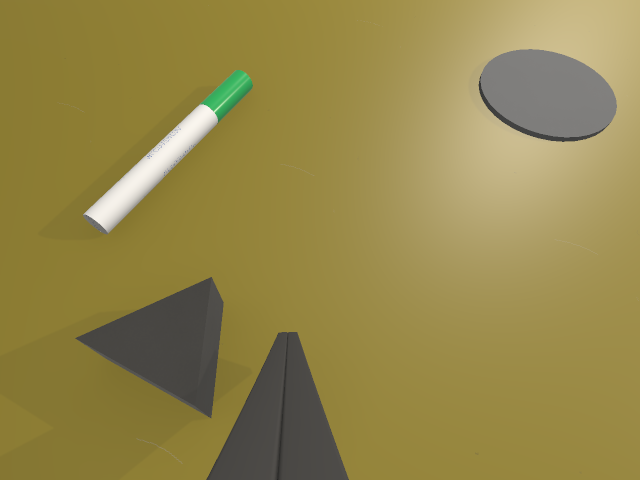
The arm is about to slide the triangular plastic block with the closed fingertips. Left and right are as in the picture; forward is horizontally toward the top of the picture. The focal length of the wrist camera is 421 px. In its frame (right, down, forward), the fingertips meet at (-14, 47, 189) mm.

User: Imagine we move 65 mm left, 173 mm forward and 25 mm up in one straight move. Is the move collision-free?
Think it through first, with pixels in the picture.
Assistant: Path of the gripper's tip: (288, 345) to (191, 54)
Height above the table: 16 mm to 41 mm
Nothing is in the way.
Answer: Yes

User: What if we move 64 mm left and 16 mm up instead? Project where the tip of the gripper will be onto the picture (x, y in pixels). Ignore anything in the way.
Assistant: (132, 332)
